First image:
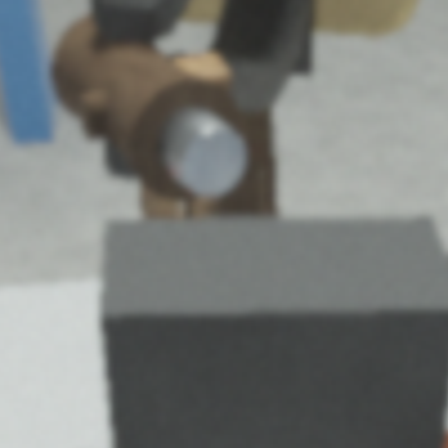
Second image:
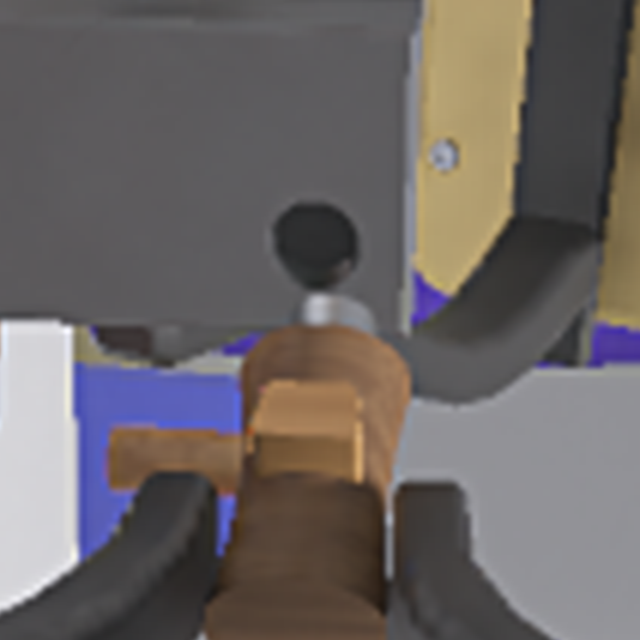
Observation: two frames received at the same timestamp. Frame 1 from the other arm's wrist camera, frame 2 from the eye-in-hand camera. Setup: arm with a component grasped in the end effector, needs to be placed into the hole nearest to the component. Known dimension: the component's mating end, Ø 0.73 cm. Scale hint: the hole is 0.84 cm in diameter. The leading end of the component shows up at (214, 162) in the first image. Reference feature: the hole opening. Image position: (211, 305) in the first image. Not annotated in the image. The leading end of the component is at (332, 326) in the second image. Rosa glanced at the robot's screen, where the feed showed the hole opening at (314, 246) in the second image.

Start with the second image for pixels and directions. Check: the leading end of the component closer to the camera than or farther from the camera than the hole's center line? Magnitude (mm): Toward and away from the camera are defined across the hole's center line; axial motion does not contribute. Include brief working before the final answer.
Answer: The second image: tip at (332, 326), hole at (314, 246)
The first image: tip at (214, 162), hole at (211, 305)
Let g be the gap along the axis, d the offset away from the second image's camera, and s the offset to the right in the second image
s ≈ 2.8 mm
In the second image it looks 5.7 mm out along the axis: 0.32 g + 0.95 d - 0.03 s = 5.7
In the first image it looks 14.4 mm out along the axis: 0.52 g - 0.14 d + 0.84 s = 14.4
Solving: g = 22.7 mm, d = -1.6 mm
Final answer: Closer, 1.6 mm
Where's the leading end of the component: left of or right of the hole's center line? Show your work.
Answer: Tip at (332, 326), hole at (314, 246)
Gap along the axis ≈ 22.7 mm
Pushed straight in, it lands at (348, 236)
Its miss has a component of 31.2 px right
Scale that way ≈ 11.02 px/mm
Offset = 31.2 / 11.02 = 2.8 mm
Final answer: Right
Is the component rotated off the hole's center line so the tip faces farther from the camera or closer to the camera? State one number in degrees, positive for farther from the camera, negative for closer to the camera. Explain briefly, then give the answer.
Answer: If it were straight, the component would be seen about 21° from end-on
It's seen about 46° from end-on
Its rear end leans 46 - 21 = 25° farther from the camera, so its tip points closer to the camera
Final answer: -25
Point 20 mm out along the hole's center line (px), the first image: (205, 203)
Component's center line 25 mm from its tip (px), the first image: (118, 81)
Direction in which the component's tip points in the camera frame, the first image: [0.50, 0.58, -0.65]
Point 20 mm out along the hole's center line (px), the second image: (296, 325)
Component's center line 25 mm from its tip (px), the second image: (303, 583)
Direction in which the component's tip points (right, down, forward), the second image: [0.06, -0.83, 0.56]
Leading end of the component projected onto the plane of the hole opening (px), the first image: (222, 275)
